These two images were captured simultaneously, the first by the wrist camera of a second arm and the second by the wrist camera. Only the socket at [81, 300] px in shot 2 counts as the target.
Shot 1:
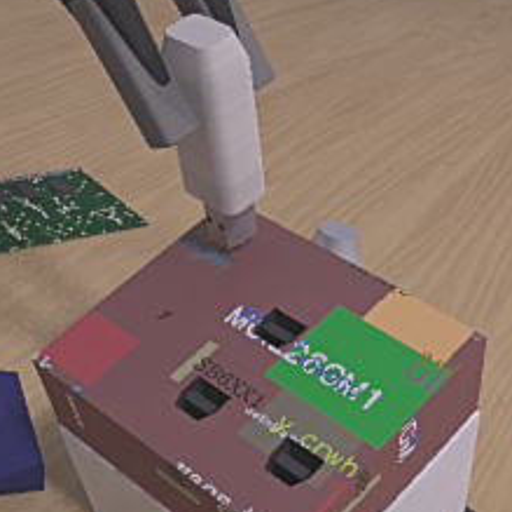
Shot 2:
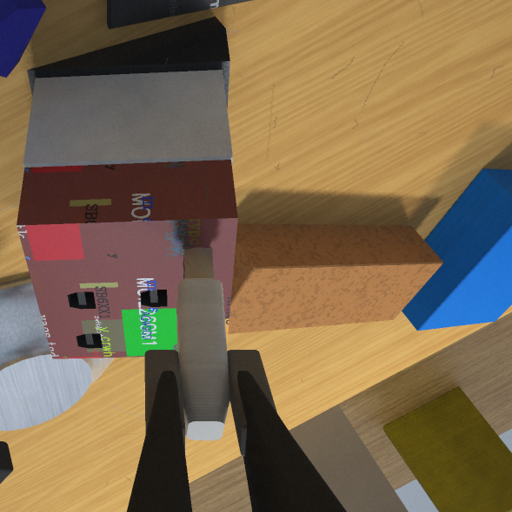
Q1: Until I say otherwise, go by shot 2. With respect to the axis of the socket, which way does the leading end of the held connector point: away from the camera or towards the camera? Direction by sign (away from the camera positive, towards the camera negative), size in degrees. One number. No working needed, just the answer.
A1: -3

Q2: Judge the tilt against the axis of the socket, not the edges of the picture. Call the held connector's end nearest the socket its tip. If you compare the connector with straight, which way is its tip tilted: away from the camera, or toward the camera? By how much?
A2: Toward the camera, 3 degrees

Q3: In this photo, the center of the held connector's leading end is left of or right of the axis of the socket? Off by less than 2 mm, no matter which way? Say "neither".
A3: right

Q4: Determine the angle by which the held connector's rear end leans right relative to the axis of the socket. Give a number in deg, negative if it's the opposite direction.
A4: -1

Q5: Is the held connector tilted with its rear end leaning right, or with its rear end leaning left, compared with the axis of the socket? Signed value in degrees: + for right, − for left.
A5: -1

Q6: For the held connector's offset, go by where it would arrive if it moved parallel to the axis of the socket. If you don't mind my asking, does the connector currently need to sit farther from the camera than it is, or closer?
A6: farther

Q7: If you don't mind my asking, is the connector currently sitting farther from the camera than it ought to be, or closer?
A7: closer
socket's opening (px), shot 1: (200, 399)
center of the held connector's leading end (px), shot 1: (231, 233)
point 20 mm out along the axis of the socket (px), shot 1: (182, 324)
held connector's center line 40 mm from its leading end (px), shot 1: (205, 74)
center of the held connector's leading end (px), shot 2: (197, 255)
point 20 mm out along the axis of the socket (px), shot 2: (78, 359)
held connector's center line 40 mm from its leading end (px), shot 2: (203, 393)
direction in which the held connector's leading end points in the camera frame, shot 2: [0.02, -0.81, 0.59]
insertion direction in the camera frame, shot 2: [0.01, -0.78, 0.63]
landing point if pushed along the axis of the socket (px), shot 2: (196, 246)
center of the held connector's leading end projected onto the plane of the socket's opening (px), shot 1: (233, 244)
